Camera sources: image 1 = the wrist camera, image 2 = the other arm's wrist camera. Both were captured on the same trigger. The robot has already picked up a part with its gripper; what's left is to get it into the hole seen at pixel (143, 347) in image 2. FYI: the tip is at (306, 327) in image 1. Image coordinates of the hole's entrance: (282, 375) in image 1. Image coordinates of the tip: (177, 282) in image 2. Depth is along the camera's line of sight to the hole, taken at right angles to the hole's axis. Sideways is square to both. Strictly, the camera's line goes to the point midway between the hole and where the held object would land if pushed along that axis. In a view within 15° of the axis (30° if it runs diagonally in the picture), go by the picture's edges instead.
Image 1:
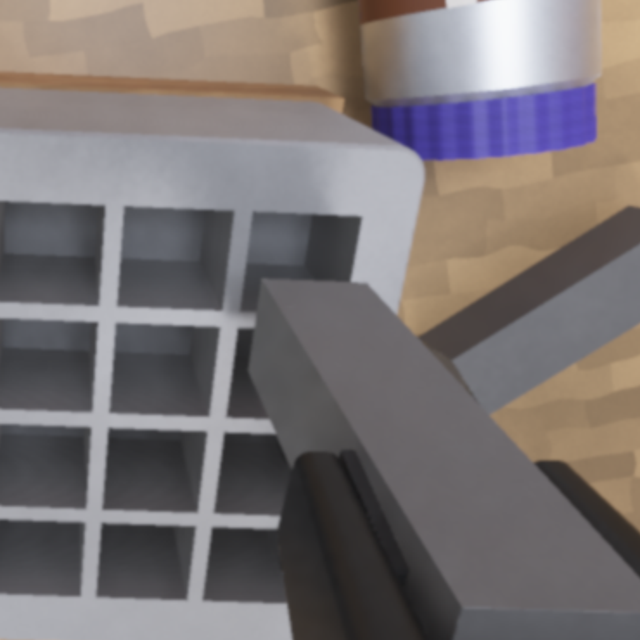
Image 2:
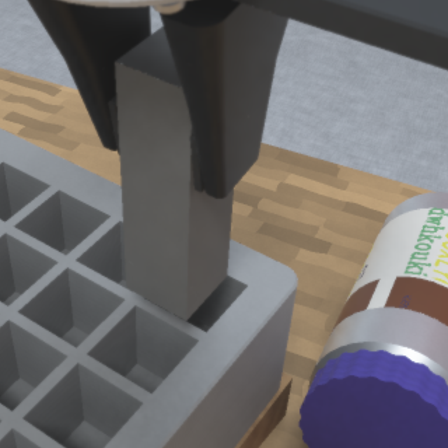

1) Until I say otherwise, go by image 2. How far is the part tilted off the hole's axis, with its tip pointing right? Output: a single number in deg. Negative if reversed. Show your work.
Tip at (177, 282)
50 mm back along its center line: (179, 122)
If it were straight, that would be at (181, 119)
The difference has a component of 1.9 px left
At about 4.75 px/mm, that's 1.9 / 4.75 = 0.4 mm
Its rear end leans asin(0.4 / 50) = 0° that way
So: 0

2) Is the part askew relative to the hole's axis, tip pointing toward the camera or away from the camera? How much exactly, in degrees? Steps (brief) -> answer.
Tip at (177, 282)
50 mm back along its center line: (179, 122)
If it were straight, that would be at (181, 119)
The difference has a component of 2.9 px toward the camera
At about 2.8 px/mm, that's 2.9 / 2.8 = 1.0 mm
Its rear end leans asin(1.0 / 50) = 1° that way, so its tip points away from the camera
So: away, 1 degree

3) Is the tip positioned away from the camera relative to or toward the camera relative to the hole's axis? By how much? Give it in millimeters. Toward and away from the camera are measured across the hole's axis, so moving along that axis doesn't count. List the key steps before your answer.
Image 2: tip at (177, 282), hole at (143, 347)
Image 1: tip at (306, 327), hole at (282, 375)
Let g be the gap along the axis, d the offset away from image 2's camera, and s the offset to the right in image 2
s ≈ 8.4 mm
In image 2 it looks 16.3 mm out along the axis: 0.63 g + 0.78 d - 0.03 s = 16.3
In image 1 it looks -5.6 mm out along the axis: 0.57 g - 0.82 d - 0.06 s = -5.6
Solving: g = 10.0 mm, d = 13.2 mm
So: away, 13.2 mm

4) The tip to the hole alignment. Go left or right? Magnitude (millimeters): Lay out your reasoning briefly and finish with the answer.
Tip at (177, 282), hole at (143, 347)
Gap along the axis ≈ 9.9 mm
Pushed straight in, it lands at (176, 308)
Its miss has a component of 33.0 px right
Scale that way ≈ 3.91 px/mm
Offset = 33.0 / 3.91 = 8.4 mm
So: left, 8.4 mm

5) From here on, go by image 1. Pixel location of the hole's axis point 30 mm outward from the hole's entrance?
(336, 476)

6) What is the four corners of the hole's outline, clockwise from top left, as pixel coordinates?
(237, 327), (342, 331), (325, 421), (225, 417)

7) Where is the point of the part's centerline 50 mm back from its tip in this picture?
(447, 545)

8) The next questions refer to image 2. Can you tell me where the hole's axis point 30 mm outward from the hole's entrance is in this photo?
(141, 263)

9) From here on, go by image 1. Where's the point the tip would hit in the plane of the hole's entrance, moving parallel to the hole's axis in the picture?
(289, 303)

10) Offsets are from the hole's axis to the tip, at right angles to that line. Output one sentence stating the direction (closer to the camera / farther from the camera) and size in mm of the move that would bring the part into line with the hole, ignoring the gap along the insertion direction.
Move it 13.3 mm farther from the camera.

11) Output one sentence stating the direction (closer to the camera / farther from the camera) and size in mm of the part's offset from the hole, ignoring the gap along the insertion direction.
The part is 13.3 mm closer to the camera.
